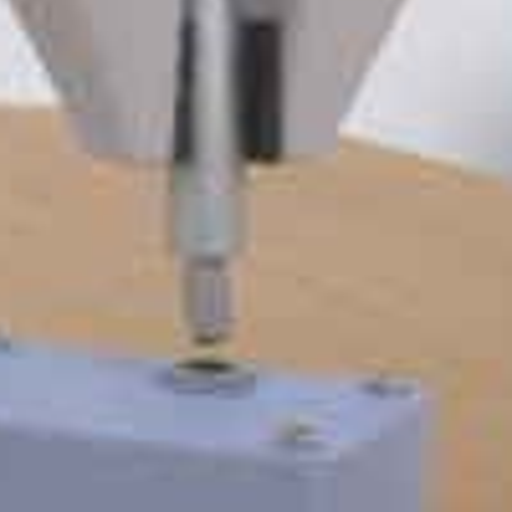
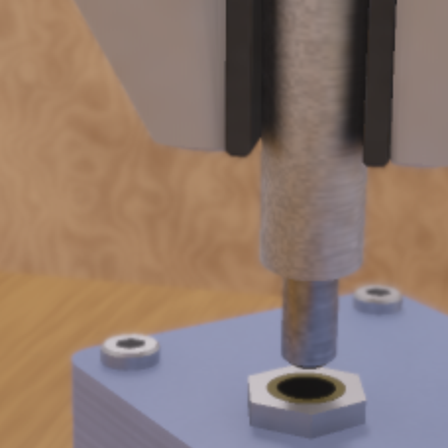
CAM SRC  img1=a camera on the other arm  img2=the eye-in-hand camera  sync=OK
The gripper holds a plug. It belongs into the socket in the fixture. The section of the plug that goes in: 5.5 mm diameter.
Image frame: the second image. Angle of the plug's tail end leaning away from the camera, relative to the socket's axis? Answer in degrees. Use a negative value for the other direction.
-7
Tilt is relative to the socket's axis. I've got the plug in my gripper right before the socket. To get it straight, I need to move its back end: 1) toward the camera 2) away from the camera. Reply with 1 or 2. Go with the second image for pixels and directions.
2
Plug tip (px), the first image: (208, 343)
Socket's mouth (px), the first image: (207, 366)
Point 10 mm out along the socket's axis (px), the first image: (211, 287)
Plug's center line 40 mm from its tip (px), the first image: (203, 24)
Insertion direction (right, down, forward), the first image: [-0.05, 0.99, 0.10]
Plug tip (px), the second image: (308, 360)
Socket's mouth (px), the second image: (306, 387)
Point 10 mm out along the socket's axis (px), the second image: (310, 293)
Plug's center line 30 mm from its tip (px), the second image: (317, 67)
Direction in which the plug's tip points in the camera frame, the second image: [-0.08, 0.92, 0.39]
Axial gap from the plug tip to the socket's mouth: 3.0 mm
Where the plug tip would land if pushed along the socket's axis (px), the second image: (307, 388)
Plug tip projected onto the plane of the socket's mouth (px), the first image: (207, 366)
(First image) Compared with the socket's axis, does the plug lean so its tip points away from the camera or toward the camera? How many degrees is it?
Toward, 6°
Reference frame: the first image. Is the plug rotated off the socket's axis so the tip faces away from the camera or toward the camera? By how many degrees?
Toward, 6°
